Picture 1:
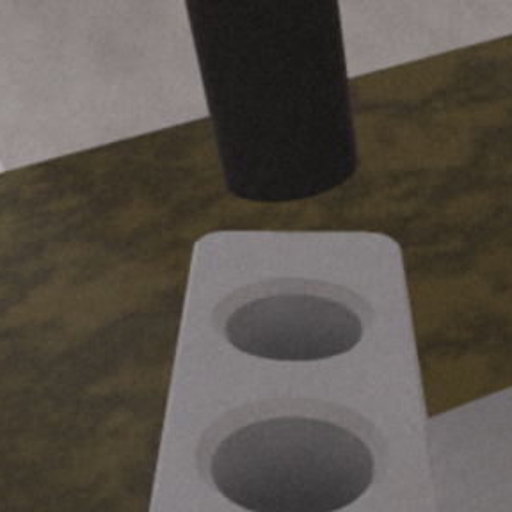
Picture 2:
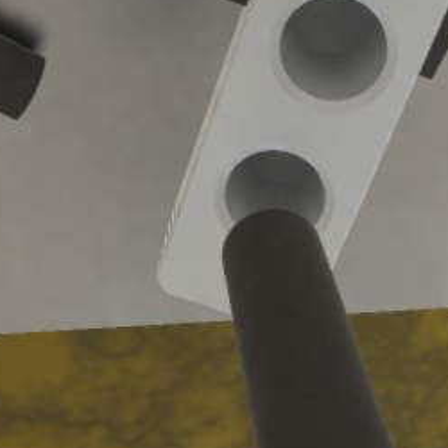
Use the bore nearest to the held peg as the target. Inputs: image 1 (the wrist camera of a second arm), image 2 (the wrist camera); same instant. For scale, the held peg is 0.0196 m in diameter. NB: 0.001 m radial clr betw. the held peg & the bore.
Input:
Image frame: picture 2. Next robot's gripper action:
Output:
Swing the held peg's rear end 10° to the left, pivoting on its tip. Then push it straight in.
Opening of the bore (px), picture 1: (294, 316)
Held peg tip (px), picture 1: (290, 168)
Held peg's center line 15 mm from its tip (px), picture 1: (273, 67)
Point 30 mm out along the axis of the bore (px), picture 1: (294, 131)
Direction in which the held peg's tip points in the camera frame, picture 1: [0.14, 0.76, 0.63]
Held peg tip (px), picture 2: (272, 254)
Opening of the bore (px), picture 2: (274, 201)
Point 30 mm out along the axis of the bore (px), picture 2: (268, 267)
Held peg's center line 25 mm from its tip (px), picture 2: (289, 319)
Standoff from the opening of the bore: 24.5 mm
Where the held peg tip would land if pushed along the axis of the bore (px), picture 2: (277, 201)
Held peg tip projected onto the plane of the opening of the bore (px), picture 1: (290, 317)
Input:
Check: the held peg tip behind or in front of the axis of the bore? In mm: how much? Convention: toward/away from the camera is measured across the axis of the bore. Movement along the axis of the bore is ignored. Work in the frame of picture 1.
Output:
0.1 mm in front
